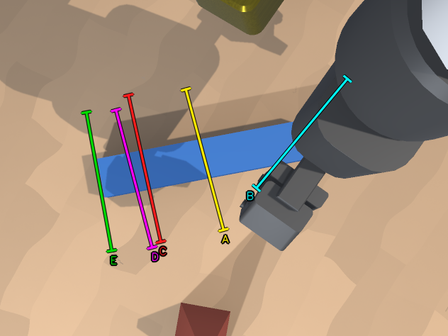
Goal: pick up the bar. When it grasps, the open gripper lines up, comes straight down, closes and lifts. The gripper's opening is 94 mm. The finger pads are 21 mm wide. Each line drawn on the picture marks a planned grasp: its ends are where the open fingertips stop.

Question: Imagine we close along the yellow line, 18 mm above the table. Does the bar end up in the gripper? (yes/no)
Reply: yes
